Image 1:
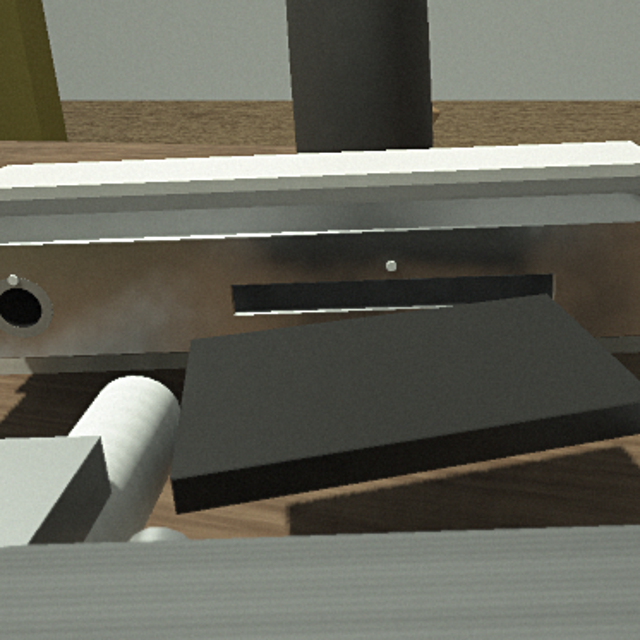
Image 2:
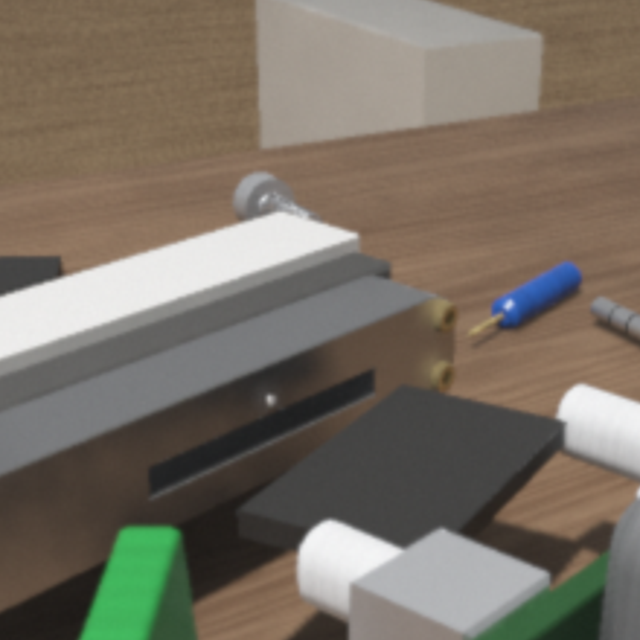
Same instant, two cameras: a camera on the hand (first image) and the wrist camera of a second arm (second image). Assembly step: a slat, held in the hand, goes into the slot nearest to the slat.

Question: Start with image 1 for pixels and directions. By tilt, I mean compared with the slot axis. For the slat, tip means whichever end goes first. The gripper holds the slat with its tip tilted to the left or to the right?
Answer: The tip is tilted to the left.
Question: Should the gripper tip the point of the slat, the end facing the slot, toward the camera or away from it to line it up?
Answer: Toward the camera
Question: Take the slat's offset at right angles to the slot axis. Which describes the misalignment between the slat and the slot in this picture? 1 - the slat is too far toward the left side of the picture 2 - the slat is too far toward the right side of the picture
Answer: 1
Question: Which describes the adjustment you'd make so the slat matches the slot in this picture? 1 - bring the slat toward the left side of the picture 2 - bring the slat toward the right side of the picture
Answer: 2
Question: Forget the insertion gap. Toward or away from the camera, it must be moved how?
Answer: Away from the camera
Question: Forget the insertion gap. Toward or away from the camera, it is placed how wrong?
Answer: Too much toward the camera
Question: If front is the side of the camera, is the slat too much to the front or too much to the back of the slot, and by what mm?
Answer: Too much to the front, 0.7 mm.
